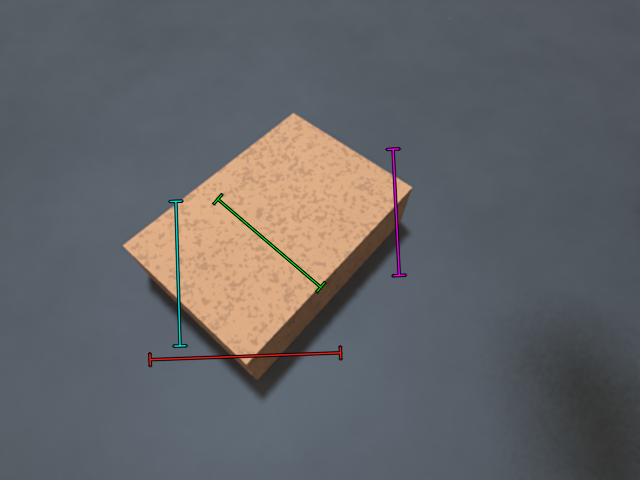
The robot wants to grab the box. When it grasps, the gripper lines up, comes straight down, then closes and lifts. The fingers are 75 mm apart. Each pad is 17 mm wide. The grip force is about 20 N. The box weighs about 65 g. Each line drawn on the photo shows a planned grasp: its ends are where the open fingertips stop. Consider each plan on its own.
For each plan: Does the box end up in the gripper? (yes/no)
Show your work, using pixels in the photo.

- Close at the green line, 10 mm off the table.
Open fingertips: [217, 199] and [320, 287]
Way in: a finger hits the box at [308, 282].
Answer: no

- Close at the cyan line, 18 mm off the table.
Open fingertips: [175, 201] and [180, 345]
Way in: clear.
The fingers overlap it by 12 mm from their tips.
They meet a corner or a slope.
That's too steep for friction to hold.
Answer: no
